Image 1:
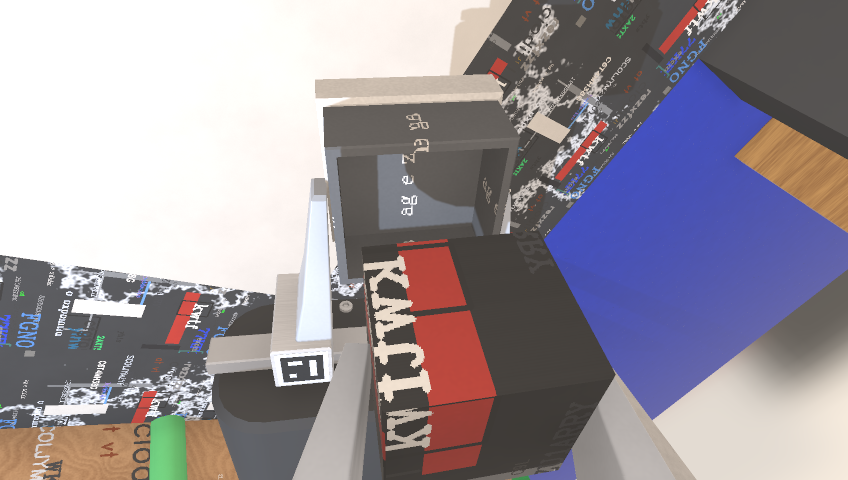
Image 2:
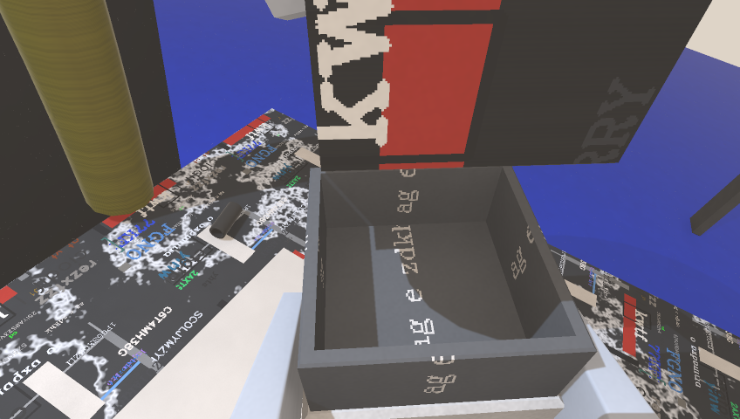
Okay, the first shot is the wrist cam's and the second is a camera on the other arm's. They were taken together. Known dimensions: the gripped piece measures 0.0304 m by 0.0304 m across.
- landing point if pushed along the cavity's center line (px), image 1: (422, 209)
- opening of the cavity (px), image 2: (426, 240)
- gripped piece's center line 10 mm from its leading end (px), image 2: (457, 9)
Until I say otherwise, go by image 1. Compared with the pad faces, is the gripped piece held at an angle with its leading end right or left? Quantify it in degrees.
left, 11°
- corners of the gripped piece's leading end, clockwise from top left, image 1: (361, 245), (538, 229), (508, 334), (367, 352)
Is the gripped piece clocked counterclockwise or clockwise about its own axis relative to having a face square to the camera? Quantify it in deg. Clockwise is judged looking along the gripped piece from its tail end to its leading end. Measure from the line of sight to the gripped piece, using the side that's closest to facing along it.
clockwise, 14°
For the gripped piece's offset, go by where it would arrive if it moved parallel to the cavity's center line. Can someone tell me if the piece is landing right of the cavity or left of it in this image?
It's landing right of it.
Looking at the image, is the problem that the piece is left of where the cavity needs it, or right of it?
It's right of it.
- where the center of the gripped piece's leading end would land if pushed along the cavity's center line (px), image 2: (424, 227)
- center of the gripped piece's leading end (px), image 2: (444, 91)
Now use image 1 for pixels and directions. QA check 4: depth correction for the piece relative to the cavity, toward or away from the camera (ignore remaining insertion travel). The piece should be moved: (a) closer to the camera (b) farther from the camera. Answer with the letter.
b
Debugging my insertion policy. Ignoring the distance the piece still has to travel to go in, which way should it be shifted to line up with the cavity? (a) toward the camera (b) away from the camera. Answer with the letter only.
b
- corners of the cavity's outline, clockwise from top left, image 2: (320, 173), (502, 166), (576, 335), (314, 350)
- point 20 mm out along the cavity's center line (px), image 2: (442, 144)
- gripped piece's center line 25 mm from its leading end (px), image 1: (480, 422)
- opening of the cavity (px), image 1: (421, 219)
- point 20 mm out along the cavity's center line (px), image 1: (438, 282)
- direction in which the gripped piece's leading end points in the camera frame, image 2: [-0.01, 0.69, 0.72]
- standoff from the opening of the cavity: 26.1 mm
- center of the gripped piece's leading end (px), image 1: (445, 296)
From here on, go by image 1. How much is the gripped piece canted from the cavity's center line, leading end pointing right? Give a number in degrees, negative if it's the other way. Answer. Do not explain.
-1
